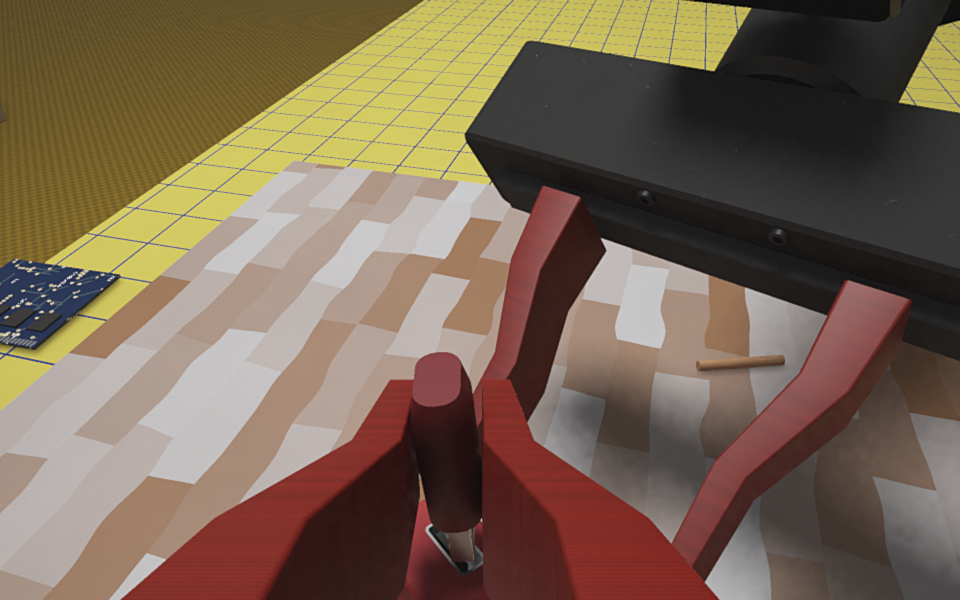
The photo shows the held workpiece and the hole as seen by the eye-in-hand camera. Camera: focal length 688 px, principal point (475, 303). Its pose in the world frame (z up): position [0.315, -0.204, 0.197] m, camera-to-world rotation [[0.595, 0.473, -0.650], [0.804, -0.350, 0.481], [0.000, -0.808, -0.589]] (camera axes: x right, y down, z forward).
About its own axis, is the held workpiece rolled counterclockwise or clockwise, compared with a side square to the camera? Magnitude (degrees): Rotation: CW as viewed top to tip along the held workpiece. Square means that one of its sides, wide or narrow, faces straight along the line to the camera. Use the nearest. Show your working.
Across its tip, its midline runs from (452, 535) to (475, 534)
Square to the camera, that would run from (452, 537) to (475, 532)
So it's rolled about 9° clockwise
Answer: 9° clockwise
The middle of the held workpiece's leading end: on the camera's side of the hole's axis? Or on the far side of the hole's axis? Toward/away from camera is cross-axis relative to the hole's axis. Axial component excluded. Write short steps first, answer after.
Tip at (463, 535), hole at (455, 544)
Gap along the axis ≈ 4.7 mm
Pushed straight in, it lands at (464, 549)
Its miss has a component of 5.6 px towards the camera
Scale that way ≈ 4.36 px/mm
Offset = 5.6 / 4.36 = 1.3 mm
Answer: camera's side
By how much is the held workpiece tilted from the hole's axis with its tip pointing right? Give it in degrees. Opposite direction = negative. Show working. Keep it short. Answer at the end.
Tip at (463, 535)
30 mm back along its center line: (445, 427)
If it were straight, that would be at (461, 427)
The difference has a component of 16.4 px left
At about 5.88 px/mm, that's 16.4 / 5.88 = 2.8 mm
Its top leans asin(2.8 / 30) = 5° that way, so its tip points right
Answer: 5
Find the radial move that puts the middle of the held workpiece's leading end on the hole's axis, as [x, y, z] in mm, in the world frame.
[-2.0, -0.7, 0.0]
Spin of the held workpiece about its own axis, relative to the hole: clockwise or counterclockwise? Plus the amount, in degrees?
37° clockwise
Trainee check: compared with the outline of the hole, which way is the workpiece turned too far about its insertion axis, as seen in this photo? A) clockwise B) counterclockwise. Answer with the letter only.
A
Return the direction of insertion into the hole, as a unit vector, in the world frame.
[0.00, 0.00, -1.00]
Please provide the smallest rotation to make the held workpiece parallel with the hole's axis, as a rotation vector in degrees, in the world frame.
[-4, 3, 0]
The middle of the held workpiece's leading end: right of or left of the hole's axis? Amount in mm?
1.7 mm right
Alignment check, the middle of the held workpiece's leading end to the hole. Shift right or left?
left
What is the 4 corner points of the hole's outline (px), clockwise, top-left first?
(427, 529), (447, 516), (484, 560), (463, 574)
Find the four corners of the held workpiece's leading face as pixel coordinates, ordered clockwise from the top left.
(453, 510), (475, 508), (475, 561), (451, 563)
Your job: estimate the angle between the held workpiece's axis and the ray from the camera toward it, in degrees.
36
